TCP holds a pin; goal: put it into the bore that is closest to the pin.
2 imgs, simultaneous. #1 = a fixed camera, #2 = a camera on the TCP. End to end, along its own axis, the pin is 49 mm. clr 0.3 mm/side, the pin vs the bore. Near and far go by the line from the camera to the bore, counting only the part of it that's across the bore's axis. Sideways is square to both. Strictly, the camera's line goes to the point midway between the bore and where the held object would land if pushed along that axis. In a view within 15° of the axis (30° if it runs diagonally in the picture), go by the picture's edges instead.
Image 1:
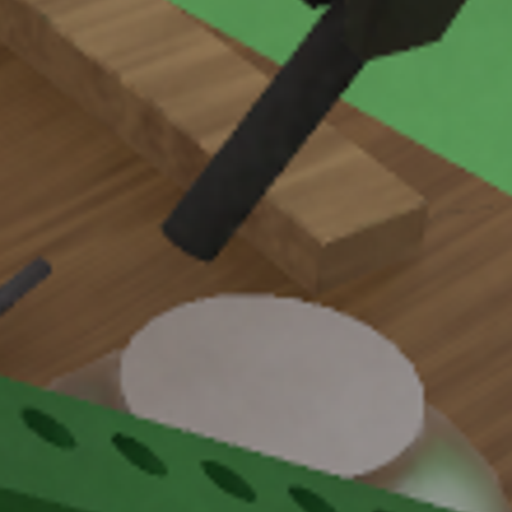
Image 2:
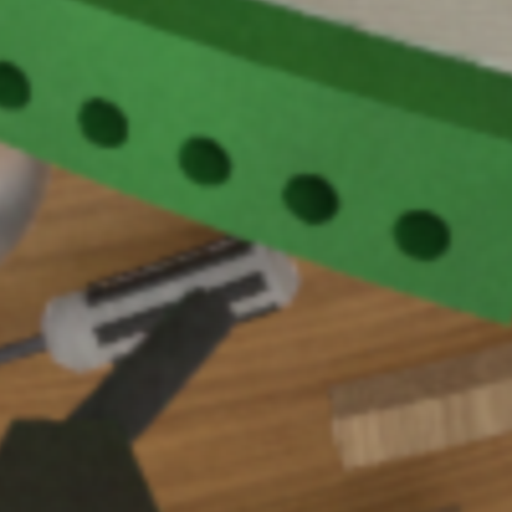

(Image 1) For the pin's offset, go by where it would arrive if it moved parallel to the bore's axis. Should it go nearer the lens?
Yes
